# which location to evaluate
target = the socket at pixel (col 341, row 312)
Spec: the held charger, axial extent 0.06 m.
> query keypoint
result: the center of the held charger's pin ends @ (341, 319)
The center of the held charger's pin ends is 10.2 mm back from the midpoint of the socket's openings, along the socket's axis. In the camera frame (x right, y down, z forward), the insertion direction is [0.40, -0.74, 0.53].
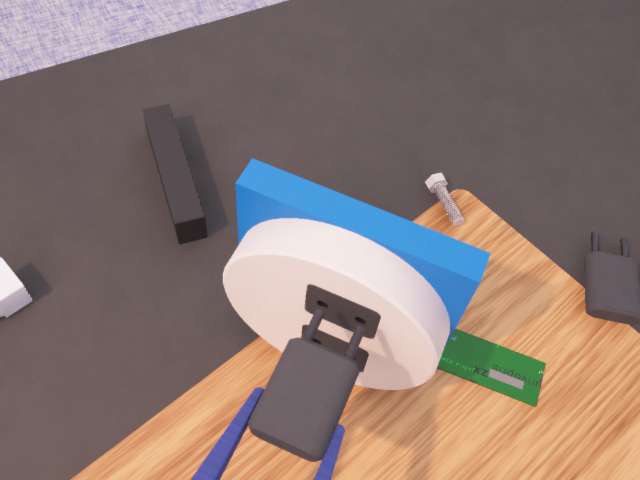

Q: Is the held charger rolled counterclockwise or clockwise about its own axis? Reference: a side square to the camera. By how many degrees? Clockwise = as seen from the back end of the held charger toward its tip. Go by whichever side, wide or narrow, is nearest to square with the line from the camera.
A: counterclockwise, 6°
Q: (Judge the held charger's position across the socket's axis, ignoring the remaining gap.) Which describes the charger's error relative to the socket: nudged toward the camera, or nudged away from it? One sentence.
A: It's nudged toward the camera.
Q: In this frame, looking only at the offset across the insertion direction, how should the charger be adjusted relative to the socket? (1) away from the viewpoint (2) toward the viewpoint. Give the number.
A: 1
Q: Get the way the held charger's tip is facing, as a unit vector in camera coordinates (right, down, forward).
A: [0.39, -0.75, 0.54]
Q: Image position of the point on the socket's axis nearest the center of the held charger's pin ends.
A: (332, 330)
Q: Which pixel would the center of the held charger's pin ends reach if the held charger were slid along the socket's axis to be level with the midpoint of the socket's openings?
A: (349, 300)
